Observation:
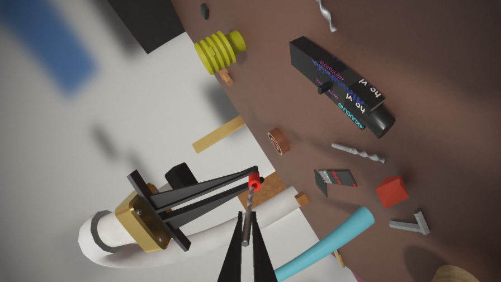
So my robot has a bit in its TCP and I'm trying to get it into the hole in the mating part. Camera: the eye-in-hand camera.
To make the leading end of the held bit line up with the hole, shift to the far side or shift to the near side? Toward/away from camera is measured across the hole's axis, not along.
far side
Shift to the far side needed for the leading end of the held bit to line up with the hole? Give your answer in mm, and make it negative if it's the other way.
2.0
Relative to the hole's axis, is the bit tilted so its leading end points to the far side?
yes
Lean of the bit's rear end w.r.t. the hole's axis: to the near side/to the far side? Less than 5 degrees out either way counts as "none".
none
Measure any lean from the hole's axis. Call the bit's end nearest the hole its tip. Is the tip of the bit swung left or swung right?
It's swung right.
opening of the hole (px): x=254, y=185
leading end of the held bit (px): x=252, y=187
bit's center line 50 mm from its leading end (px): x=246, y=234
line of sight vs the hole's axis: 28 degrees
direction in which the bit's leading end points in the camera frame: [0.07, -0.24, 0.97]
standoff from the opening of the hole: 6.4 mm
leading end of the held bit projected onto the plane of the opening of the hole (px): x=252, y=183
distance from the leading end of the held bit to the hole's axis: 2.5 mm
